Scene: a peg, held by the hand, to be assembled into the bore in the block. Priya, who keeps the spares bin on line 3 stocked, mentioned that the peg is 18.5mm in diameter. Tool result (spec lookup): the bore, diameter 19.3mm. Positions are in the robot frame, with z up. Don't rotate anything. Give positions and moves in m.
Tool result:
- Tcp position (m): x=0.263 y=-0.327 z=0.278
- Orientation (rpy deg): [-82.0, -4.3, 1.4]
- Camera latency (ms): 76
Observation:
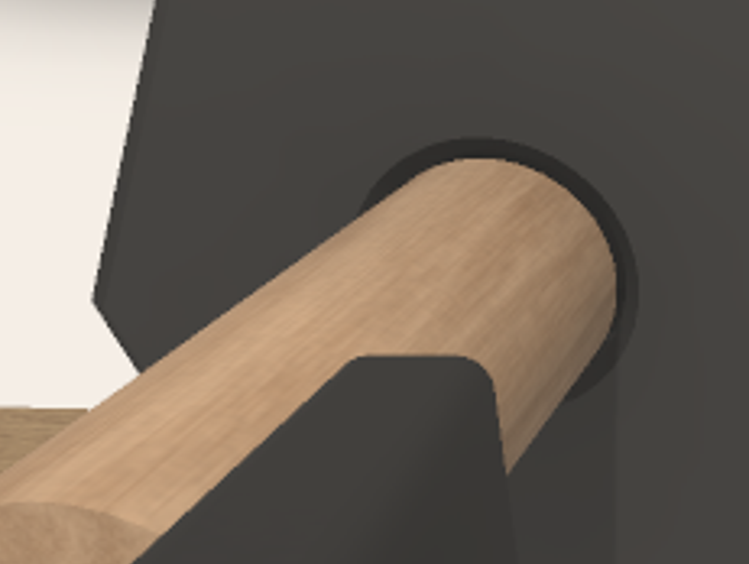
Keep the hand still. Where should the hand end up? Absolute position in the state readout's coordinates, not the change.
x=0.263 y=-0.327 z=0.278

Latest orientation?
[-82.0, -4.3, 1.4]
